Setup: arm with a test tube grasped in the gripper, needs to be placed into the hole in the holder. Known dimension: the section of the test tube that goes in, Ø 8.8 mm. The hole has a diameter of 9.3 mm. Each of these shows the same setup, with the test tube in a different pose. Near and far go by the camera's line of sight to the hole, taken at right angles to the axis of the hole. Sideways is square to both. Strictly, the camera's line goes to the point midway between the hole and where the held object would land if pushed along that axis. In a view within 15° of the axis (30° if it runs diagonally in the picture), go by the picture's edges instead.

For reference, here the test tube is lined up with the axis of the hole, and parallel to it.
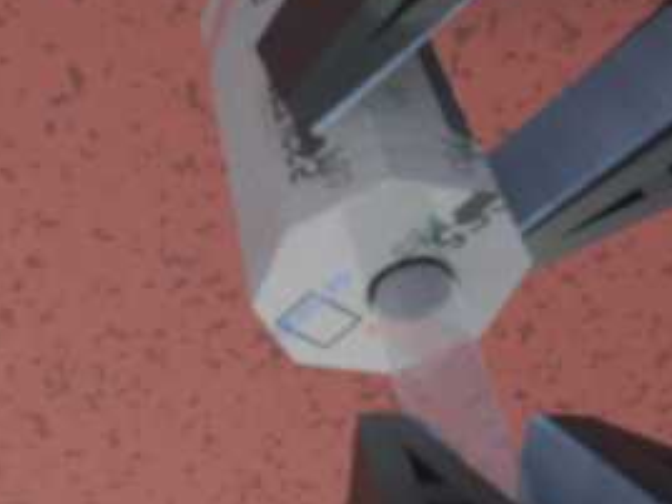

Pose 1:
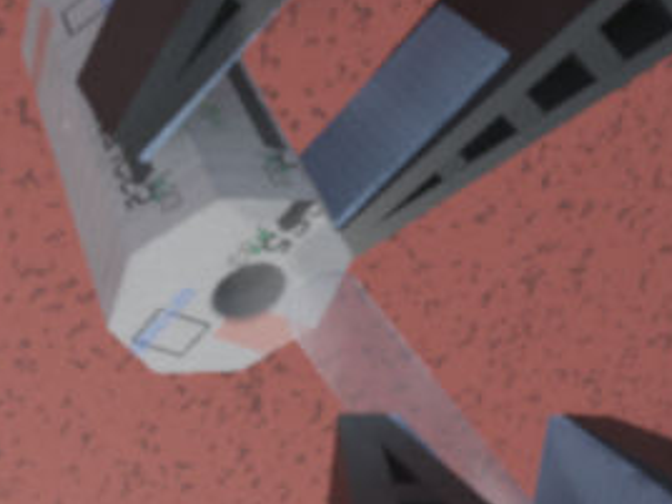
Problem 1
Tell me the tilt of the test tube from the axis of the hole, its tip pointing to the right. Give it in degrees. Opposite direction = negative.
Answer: -8
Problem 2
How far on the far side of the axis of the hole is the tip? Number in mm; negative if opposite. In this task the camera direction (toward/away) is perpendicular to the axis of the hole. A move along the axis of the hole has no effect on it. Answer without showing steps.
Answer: -4.5

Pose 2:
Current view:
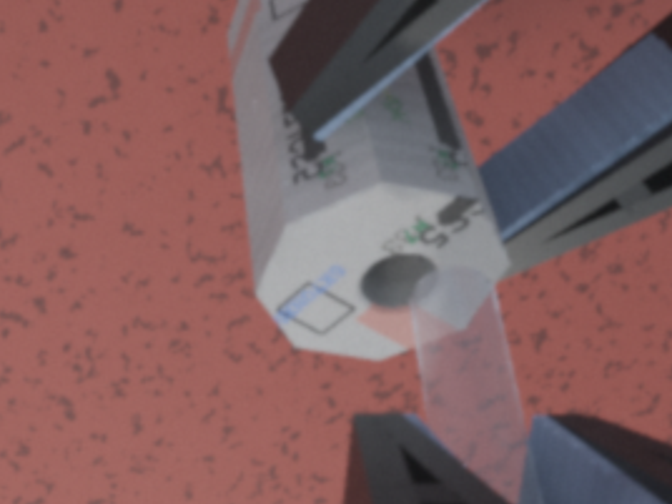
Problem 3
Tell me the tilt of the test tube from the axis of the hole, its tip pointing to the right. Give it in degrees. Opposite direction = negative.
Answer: 4
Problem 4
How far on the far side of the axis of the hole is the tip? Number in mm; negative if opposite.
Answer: -6.4

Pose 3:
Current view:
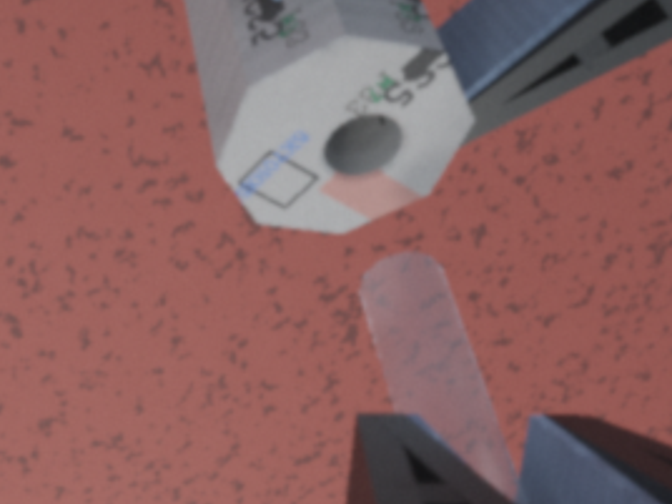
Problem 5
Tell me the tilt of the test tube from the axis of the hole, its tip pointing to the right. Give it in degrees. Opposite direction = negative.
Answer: 0
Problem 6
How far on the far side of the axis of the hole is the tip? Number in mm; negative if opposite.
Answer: 1.4

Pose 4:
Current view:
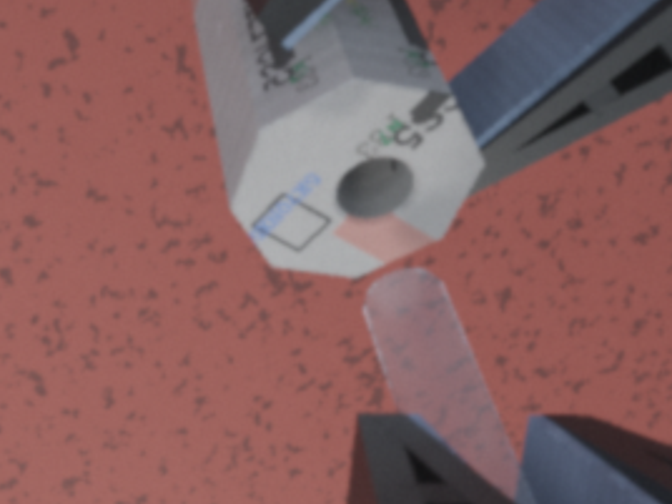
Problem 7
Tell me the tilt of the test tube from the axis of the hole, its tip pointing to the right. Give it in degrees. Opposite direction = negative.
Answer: -1
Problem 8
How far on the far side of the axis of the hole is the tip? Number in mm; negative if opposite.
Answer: 1.3

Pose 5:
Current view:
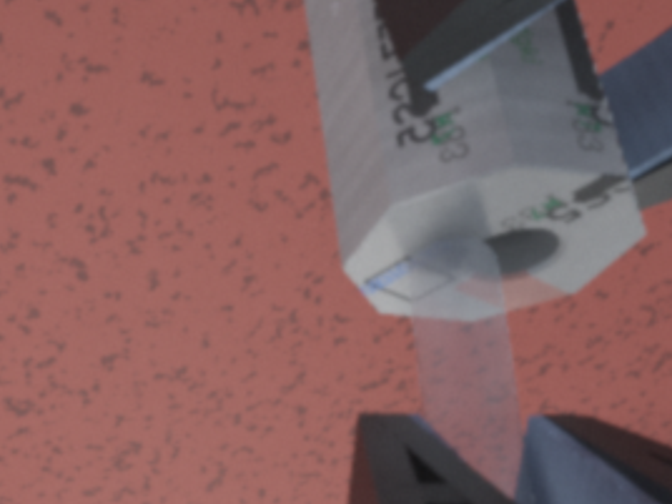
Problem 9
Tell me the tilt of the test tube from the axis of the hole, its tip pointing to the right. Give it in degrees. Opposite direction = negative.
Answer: 3
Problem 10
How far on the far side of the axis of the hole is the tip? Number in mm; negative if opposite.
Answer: -3.0

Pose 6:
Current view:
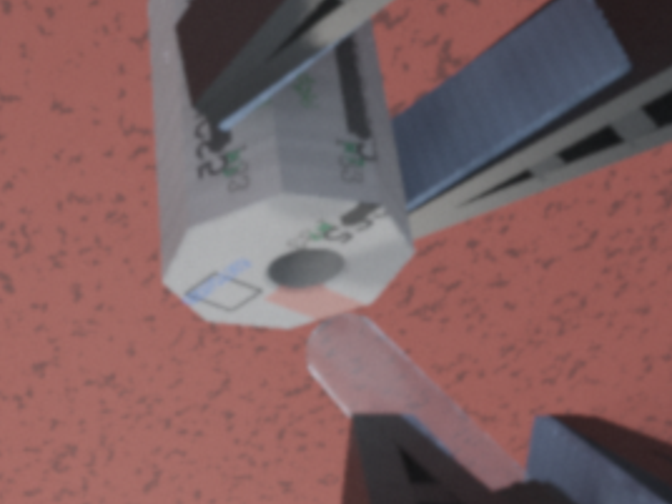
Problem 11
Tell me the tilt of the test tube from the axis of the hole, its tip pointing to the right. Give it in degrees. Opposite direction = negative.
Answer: -21
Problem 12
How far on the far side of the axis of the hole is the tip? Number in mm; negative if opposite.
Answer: -1.1

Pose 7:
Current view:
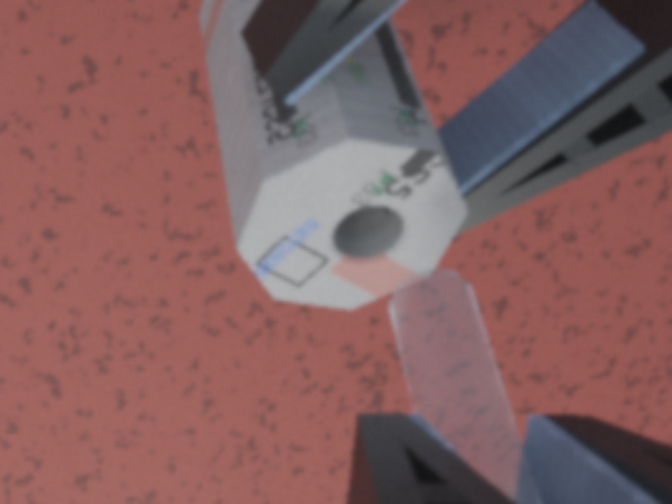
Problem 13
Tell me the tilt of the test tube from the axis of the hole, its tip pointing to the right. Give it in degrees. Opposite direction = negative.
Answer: 2
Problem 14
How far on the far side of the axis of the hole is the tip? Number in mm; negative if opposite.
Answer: -9.4
